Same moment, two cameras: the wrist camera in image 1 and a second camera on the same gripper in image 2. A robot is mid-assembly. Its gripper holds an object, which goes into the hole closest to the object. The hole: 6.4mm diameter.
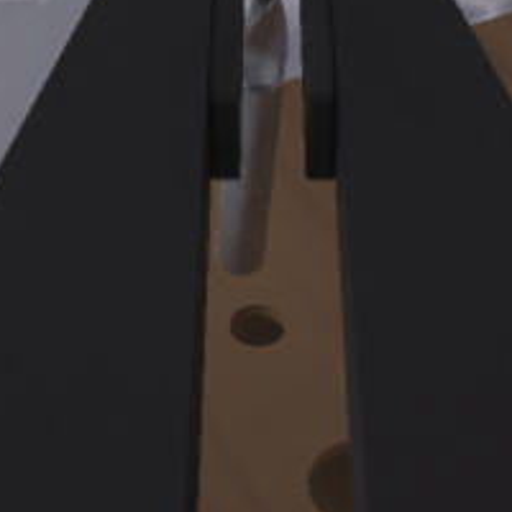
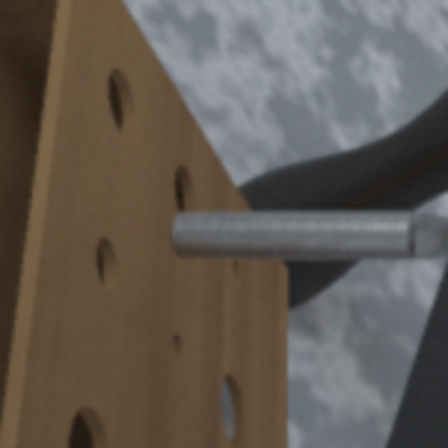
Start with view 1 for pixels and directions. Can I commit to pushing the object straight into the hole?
Not yet. Tilt the object's tail end 4° left and 9° away from the camera, pivoting on its leading end. Move the object 1.8 mm right and 1.0 mm towards the camera. Then guide it straight in.
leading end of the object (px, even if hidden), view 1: [239, 258]
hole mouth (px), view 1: [257, 325]
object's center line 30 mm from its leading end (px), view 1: [258, 61]
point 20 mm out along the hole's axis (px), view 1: [255, 184]
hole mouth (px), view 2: [107, 263]
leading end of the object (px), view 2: [177, 235]
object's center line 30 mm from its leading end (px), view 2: [427, 236]
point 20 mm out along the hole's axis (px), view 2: [272, 237]
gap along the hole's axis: 8.9 mm
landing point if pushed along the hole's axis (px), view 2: [104, 246]
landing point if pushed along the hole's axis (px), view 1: [240, 318]
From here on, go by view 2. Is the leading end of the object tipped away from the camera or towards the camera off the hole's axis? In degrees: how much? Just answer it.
away, 5°
